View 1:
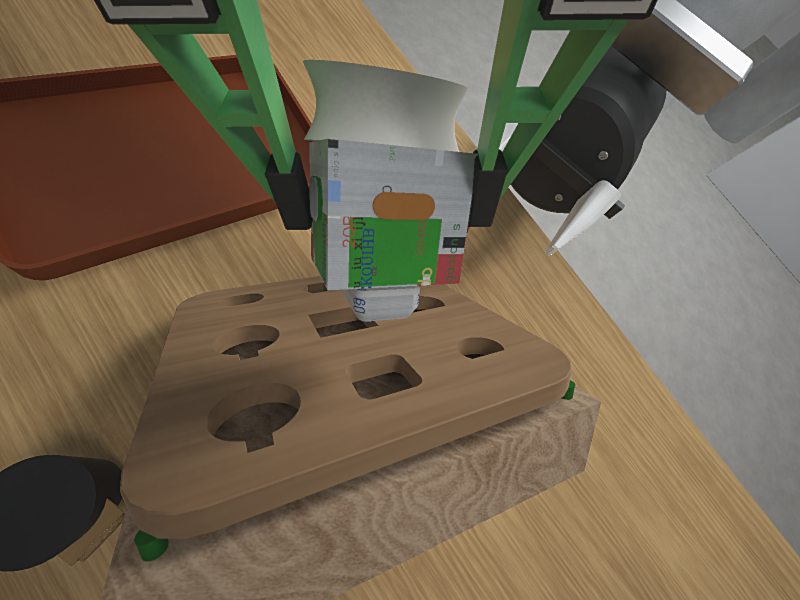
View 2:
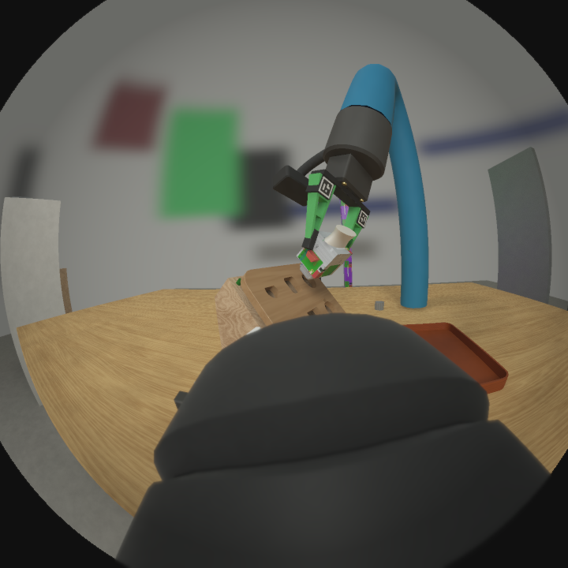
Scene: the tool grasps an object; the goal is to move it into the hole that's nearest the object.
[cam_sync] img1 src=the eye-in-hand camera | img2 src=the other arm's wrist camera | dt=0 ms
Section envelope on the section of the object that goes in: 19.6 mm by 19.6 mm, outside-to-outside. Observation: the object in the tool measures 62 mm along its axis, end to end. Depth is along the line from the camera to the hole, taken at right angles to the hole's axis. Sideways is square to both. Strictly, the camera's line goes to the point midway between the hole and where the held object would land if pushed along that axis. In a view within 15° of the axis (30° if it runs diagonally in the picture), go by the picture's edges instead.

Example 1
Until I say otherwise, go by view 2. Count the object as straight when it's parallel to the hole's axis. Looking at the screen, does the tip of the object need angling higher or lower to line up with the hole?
Higher
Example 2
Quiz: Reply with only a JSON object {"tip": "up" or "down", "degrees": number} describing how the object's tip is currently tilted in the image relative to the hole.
{"tip": "down", "degrees": 3}
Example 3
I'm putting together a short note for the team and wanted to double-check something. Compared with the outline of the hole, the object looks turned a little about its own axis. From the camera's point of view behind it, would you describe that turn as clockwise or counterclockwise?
Clockwise
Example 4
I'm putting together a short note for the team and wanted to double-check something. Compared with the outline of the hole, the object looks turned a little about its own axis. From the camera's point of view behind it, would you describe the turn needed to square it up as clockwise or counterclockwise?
Counterclockwise
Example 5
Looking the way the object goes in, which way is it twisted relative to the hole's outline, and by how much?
Clockwise, 4°
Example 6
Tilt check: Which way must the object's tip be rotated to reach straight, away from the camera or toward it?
The tip must be rotated 4° toward the camera.
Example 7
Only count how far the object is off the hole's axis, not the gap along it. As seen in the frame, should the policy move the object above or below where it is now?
Above
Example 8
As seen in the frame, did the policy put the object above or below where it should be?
Below
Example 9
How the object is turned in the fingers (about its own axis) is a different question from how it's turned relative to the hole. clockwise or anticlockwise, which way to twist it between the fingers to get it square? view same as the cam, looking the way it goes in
clockwise
